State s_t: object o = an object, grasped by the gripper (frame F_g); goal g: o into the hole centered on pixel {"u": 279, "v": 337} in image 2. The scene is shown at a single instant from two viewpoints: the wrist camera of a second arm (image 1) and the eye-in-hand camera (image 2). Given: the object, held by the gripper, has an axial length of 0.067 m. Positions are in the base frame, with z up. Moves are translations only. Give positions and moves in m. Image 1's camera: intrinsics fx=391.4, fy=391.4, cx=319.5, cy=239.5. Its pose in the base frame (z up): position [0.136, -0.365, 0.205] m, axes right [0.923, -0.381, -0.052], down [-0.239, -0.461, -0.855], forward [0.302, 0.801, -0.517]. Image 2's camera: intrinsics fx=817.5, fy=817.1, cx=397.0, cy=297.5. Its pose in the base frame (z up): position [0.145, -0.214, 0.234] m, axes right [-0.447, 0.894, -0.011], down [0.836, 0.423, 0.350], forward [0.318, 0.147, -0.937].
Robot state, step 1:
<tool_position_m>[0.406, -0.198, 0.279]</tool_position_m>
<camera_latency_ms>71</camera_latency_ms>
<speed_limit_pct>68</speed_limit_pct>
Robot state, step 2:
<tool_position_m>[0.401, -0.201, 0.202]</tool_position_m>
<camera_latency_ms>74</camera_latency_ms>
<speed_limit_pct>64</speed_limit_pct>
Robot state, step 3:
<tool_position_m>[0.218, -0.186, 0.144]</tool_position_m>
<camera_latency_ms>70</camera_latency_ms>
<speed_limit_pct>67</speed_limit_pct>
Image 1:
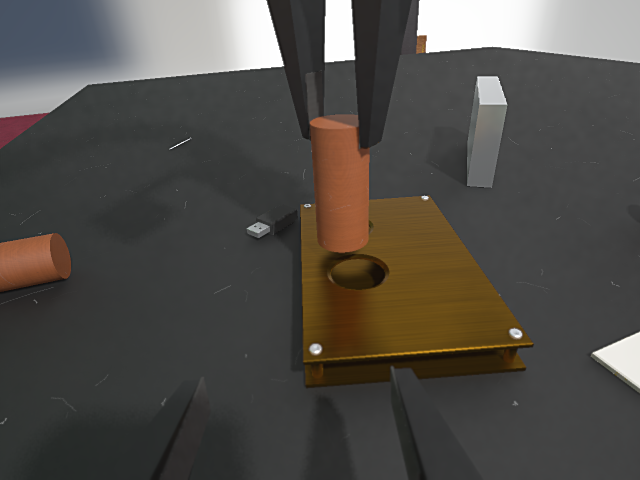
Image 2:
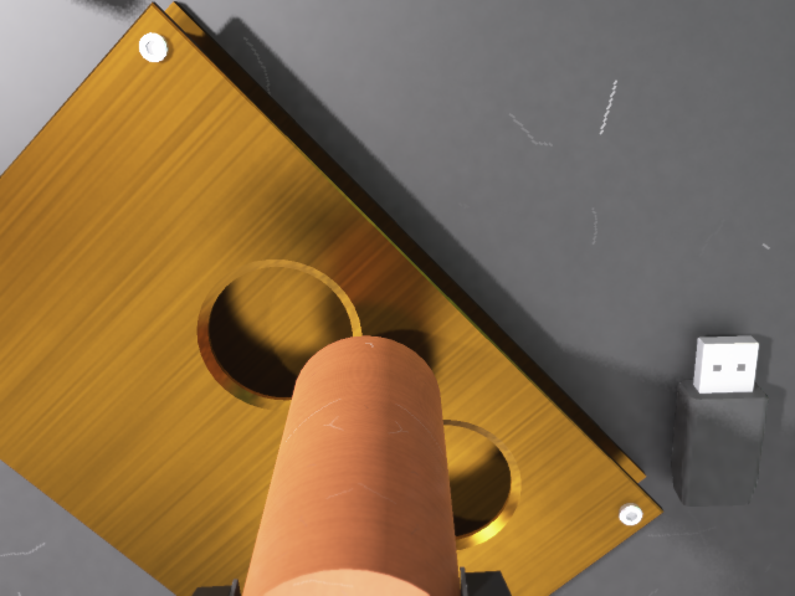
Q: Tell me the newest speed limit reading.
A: 67%

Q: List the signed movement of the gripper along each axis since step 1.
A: [-0.188, 0.012, -0.135]

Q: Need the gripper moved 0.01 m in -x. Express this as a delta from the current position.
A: [-0.010, 0.000, 0.000]

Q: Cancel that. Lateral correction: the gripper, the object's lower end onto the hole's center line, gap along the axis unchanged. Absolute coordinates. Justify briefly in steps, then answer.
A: Now at [0.218, -0.186, 0.144]
Move by [-0.001, -0.021, 0.000]
x: 0.218 - 0.001 = 0.217
y: -0.186 - 0.021 = -0.207
z: 0.144 + 0.000 = 0.144
Answer: [0.217, -0.207, 0.144]
